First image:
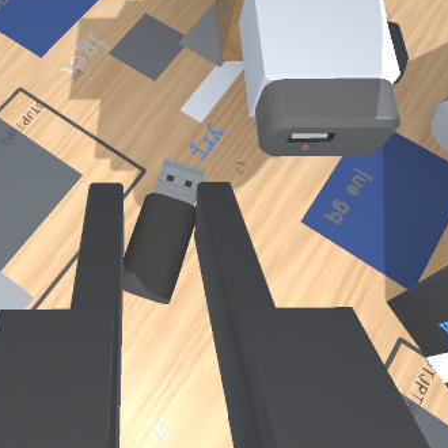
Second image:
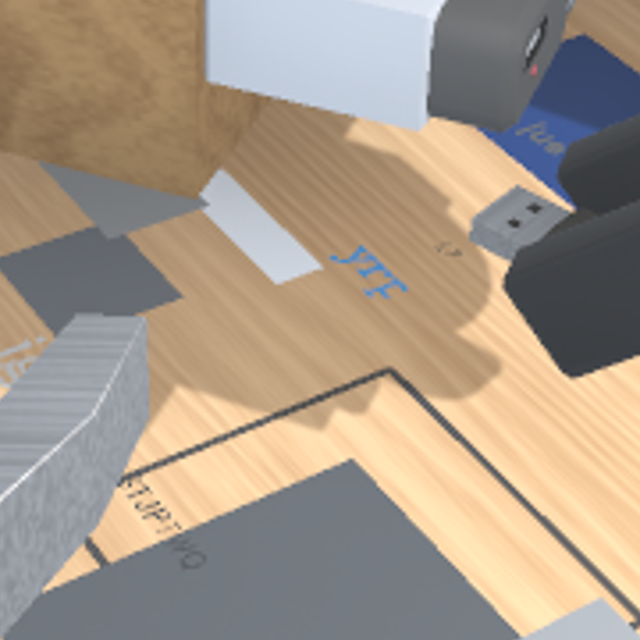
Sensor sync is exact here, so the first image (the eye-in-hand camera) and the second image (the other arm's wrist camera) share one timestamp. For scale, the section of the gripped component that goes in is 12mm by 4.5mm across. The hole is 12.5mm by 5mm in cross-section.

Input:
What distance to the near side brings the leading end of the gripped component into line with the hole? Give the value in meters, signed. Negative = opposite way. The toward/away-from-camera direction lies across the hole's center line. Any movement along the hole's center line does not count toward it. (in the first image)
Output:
+0.0022
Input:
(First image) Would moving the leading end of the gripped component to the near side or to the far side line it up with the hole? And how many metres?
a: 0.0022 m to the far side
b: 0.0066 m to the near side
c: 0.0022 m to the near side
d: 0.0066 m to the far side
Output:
c
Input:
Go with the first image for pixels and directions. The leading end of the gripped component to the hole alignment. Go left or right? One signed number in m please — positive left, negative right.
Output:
-0.0355
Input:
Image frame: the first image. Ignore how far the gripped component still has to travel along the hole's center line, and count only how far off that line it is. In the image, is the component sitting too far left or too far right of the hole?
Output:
Left
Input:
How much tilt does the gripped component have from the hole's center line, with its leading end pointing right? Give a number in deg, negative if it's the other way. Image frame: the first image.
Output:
+19
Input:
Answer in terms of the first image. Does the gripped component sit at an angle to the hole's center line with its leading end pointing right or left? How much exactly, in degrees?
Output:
right, 19°
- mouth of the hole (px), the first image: (310, 137)
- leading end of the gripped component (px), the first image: (184, 166)
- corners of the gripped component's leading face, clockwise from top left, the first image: (165, 157), (205, 169), (203, 176), (164, 164)
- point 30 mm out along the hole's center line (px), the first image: (328, 242)
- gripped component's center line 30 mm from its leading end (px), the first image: (152, 263)
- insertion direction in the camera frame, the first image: [-0.01, -0.91, 0.42]
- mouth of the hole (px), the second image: (536, 42)
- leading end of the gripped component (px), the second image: (492, 212)
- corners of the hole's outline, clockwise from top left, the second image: (548, 11), (545, 37), (524, 74), (527, 48)
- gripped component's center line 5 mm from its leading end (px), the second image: (519, 225)
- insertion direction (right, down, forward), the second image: [-0.96, -0.23, 0.18]
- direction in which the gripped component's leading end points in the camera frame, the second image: [-0.81, -0.40, 0.42]
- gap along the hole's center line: 0.0036 m
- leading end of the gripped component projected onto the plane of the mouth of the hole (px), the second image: (470, 206)
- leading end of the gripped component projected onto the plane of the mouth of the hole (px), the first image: (183, 155)
